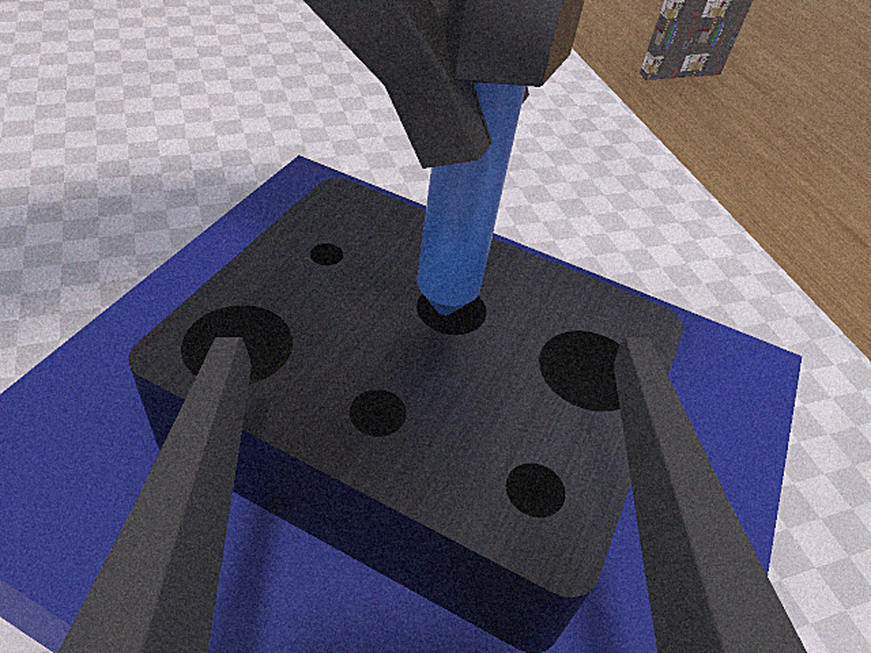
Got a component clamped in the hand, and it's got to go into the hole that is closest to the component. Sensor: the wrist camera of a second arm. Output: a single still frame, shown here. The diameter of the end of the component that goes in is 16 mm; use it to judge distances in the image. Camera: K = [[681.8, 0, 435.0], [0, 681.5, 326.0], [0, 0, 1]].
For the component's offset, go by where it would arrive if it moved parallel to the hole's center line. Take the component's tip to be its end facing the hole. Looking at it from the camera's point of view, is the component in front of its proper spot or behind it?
front

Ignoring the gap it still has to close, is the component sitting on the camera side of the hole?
Yes

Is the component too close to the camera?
Yes.

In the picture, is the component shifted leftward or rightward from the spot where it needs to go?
It's shifted leftward.
